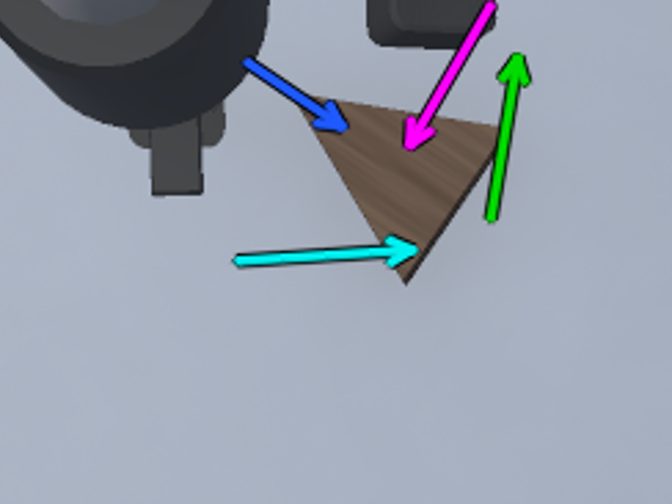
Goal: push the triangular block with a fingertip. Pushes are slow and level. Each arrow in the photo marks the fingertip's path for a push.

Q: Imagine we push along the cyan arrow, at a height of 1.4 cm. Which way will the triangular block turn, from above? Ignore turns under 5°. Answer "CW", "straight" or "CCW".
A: CCW
